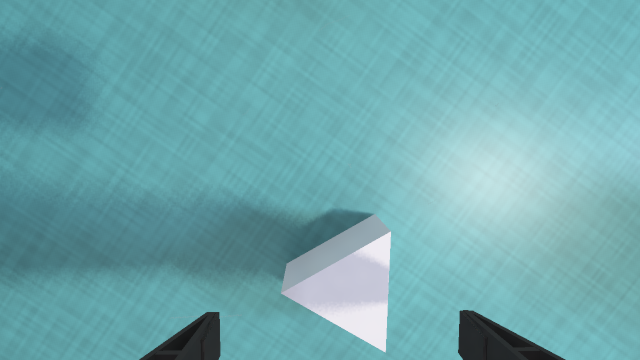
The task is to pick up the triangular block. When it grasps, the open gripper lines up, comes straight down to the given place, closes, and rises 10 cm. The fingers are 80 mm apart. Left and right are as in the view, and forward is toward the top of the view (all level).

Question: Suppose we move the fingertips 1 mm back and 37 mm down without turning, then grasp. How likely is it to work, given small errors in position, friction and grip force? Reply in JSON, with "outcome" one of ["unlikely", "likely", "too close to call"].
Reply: {"outcome": "too close to call"}

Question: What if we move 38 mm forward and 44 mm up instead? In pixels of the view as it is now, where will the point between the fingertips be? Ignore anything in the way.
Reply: [356, 264]
